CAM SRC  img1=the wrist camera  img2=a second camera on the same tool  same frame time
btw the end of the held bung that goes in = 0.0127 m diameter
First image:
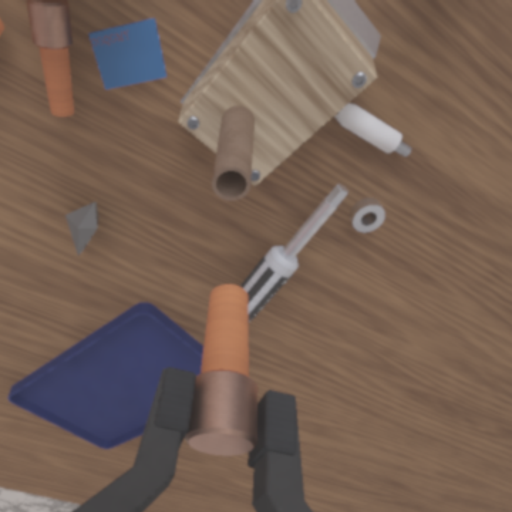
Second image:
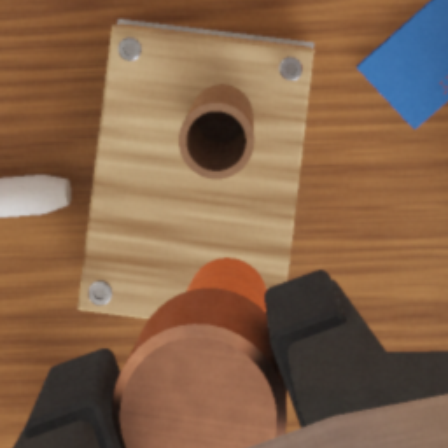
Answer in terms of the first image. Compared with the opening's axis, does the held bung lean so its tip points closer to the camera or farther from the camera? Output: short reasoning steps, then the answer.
If it were straight, the held bung would be seen about 49° from end-on
It's seen about 51° from end-on
Its back end leans 51 - 49 = 2° farther from the camera, so its tip points closer to the camera
So: closer
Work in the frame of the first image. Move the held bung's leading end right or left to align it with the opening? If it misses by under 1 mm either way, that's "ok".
left
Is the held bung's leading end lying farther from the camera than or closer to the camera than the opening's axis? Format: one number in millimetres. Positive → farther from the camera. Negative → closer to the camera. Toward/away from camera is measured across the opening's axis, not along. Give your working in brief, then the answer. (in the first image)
Tip at (229, 296), opening at (231, 184)
Gap along the axis ≈ 73.2 mm
Pushed straight in, it lands at (241, 157)
Its miss has a component of 28.1 px closer to the camera
Scale that way ≈ 2.21 px/mm
Offset = 28.1 / 2.21 = 12.7 mm
So: -12.7
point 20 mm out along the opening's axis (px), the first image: (227, 215)
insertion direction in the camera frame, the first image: [0.11, -0.82, 0.56]
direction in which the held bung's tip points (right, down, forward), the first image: [0.09, -0.84, 0.53]
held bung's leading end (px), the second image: (227, 297)
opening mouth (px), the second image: (216, 141)
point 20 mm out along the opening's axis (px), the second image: (213, 155)
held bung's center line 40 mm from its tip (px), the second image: (203, 395)
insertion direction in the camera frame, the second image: [0.03, 0.04, 1.00]
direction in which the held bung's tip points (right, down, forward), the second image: [0.08, 0.06, 1.00]
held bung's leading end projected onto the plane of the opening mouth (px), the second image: (234, 200)
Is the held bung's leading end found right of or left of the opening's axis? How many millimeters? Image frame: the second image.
right, 3.9 mm
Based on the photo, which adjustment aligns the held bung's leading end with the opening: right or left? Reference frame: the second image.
left
